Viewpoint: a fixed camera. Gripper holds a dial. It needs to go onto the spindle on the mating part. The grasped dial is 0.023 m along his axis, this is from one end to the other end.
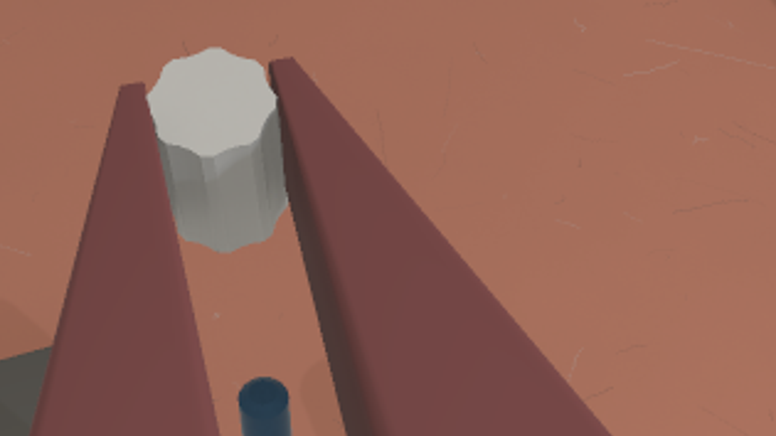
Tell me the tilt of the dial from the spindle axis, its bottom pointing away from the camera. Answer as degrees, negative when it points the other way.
+6
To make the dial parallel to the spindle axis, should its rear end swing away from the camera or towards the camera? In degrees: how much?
Away, 6 degrees
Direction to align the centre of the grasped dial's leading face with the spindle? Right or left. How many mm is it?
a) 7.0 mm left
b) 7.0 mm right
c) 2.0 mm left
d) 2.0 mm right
d
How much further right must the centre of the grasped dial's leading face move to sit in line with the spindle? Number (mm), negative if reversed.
+2.0
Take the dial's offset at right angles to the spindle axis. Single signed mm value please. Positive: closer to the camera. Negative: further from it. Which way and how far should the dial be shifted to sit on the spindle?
29.0
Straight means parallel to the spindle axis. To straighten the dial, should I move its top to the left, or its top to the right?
Top to the right
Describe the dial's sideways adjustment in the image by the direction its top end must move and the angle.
Right, 2°
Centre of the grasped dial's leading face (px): (227, 202)
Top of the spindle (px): (263, 392)
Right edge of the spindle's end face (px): (277, 390)
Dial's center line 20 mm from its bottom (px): (213, 113)
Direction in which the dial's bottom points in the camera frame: [0.01, 0.46, 0.89]
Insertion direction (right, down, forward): [-0.01, 0.56, 0.83]
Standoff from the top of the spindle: 1.0 mm
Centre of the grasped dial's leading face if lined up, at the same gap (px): (262, 387)
